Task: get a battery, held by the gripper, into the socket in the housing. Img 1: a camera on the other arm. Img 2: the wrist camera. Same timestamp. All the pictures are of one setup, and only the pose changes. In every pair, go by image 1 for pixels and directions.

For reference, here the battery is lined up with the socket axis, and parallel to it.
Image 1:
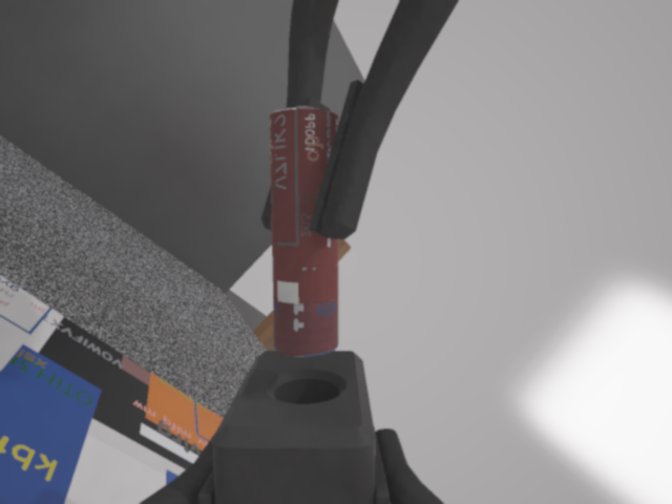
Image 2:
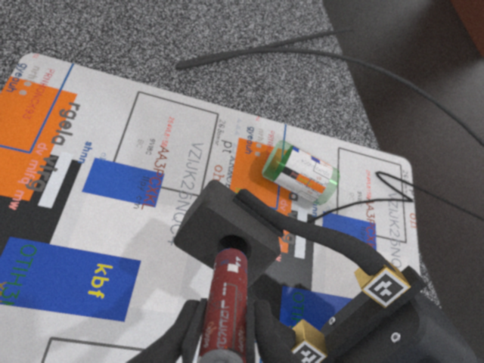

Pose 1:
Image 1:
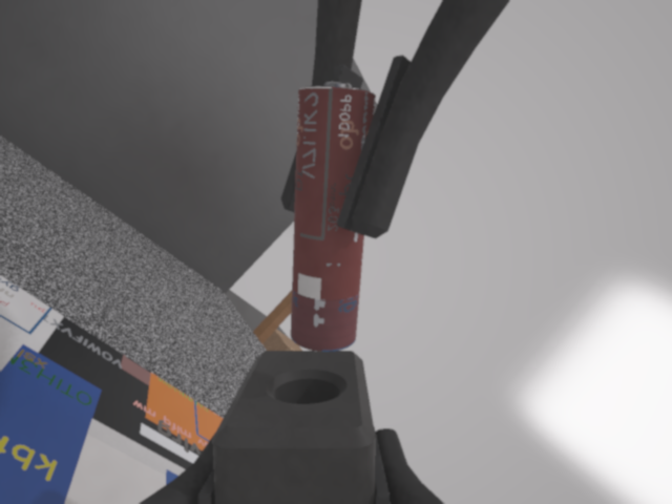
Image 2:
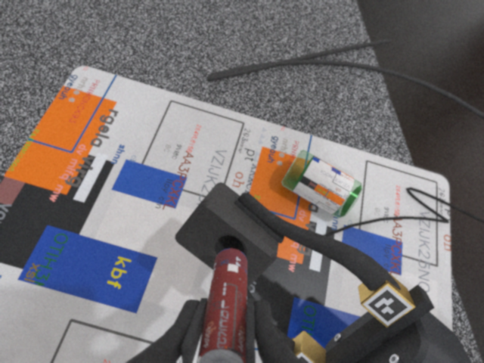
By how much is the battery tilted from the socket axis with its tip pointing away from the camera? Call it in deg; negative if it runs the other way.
9
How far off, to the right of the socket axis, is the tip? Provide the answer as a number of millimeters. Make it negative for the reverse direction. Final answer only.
4
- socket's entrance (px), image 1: x=306, y=385

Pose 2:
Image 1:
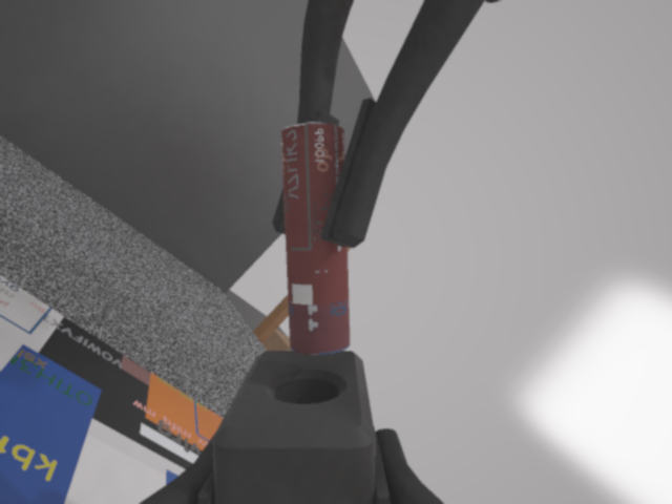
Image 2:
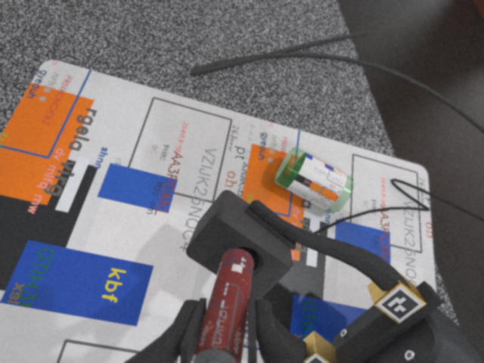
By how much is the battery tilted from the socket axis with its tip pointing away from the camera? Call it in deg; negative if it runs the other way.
-2
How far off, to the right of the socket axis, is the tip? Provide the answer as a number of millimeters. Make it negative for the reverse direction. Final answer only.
3
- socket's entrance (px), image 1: x=306, y=385

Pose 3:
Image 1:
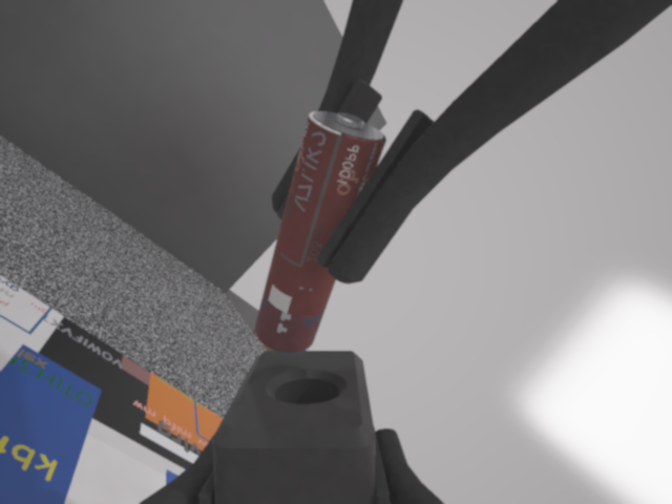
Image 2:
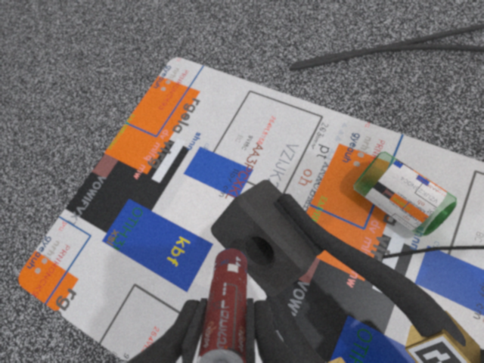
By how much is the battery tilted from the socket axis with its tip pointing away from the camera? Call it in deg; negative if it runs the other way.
26
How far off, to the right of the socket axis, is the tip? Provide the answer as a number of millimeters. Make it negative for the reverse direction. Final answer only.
-5
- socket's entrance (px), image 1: x=306, y=385
